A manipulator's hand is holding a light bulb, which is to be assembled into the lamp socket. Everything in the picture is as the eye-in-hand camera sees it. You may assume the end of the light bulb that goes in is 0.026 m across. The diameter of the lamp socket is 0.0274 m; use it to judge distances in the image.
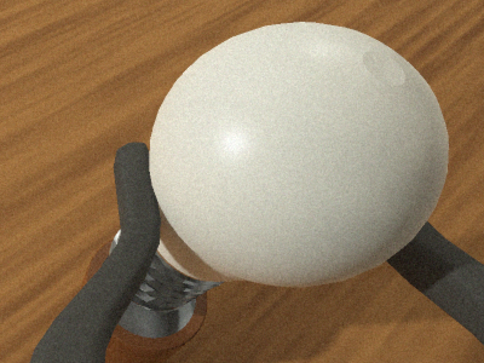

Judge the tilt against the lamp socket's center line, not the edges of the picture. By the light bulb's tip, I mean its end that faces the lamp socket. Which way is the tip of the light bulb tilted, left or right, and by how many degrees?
Left, 8 degrees
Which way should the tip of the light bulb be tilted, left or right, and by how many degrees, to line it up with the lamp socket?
Right, 8 degrees
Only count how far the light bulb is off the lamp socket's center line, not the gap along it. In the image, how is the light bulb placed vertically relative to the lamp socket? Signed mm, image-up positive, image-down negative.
+3.4 mm
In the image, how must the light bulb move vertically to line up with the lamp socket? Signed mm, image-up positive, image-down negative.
-3.4 mm
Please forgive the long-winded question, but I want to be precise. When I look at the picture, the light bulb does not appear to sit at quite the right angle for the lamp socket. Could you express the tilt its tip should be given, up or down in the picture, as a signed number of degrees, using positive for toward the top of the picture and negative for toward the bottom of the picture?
-3°
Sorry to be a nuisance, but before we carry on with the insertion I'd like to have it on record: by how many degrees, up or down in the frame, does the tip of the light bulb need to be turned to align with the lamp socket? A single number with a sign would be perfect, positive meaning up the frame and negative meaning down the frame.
-3°
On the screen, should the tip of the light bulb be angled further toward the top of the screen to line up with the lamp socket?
No
